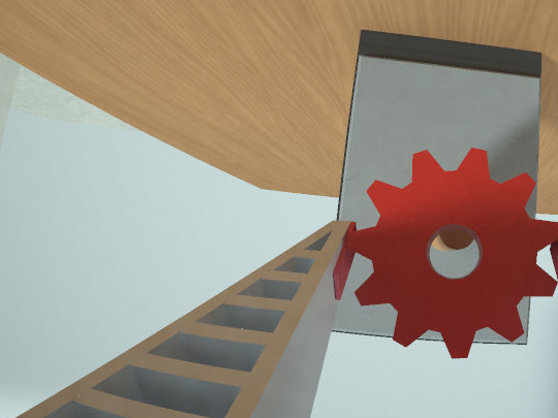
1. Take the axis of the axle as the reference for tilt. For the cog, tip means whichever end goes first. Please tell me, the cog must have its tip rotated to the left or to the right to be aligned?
To the left.
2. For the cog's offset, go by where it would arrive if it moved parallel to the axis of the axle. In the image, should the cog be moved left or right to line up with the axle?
Right
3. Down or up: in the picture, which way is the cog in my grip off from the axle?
down
